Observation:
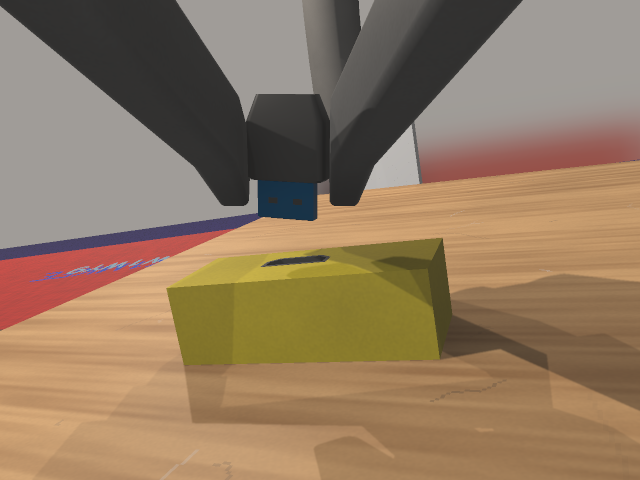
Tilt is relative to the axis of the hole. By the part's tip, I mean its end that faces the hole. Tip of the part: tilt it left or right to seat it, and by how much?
Right by 9.2°
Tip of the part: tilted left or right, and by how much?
Left by 9.2°
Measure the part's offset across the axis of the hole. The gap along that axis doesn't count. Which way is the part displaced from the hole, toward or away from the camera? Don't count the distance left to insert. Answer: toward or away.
away
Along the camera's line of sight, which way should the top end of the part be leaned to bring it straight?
Away from the camera
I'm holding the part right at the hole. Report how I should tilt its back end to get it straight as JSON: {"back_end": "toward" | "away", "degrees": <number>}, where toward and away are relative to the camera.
{"back_end": "away", "degrees": 3.9}
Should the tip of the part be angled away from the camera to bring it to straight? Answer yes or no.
no
